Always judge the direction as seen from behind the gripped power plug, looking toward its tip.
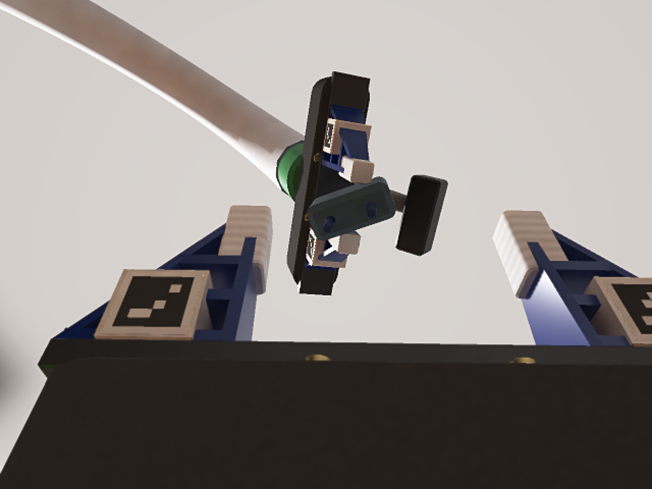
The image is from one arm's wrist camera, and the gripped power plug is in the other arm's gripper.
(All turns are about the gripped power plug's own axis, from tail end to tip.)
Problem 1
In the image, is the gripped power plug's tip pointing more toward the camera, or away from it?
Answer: toward
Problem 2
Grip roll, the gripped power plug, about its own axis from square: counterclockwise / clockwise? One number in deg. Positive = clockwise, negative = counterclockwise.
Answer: 30
